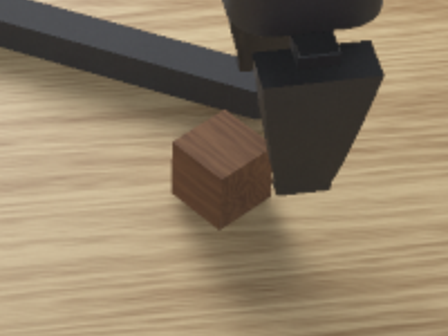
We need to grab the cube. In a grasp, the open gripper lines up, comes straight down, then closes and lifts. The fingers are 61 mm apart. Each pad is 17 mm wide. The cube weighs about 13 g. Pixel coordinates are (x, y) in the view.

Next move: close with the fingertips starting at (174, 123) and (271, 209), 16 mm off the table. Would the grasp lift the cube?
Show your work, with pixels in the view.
Way in: clear.
The fingers overlap it by 12 mm from their tips.
Width at the pads: 29 mm
Once gripped, the pads press on it head-on.
Weight: about 13 g
Center of mass: (222, 169), 0 mm horizontally from the middle of where it's gripped
The pads can hold that.
Answer: Yes.
